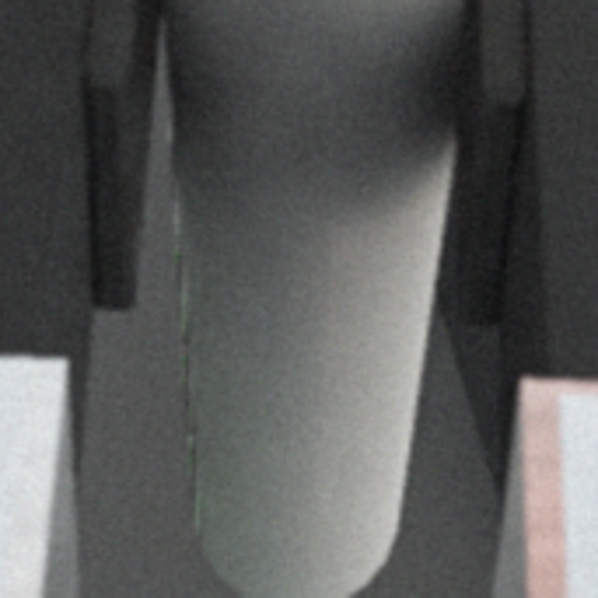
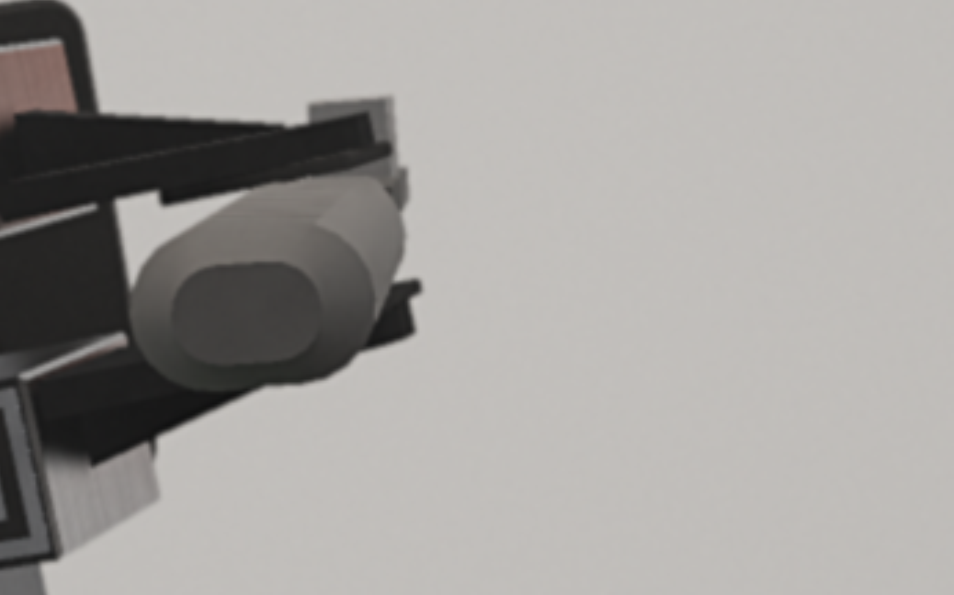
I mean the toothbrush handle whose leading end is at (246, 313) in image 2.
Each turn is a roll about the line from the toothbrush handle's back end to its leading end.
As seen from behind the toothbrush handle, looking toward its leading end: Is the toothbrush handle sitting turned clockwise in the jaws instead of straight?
no
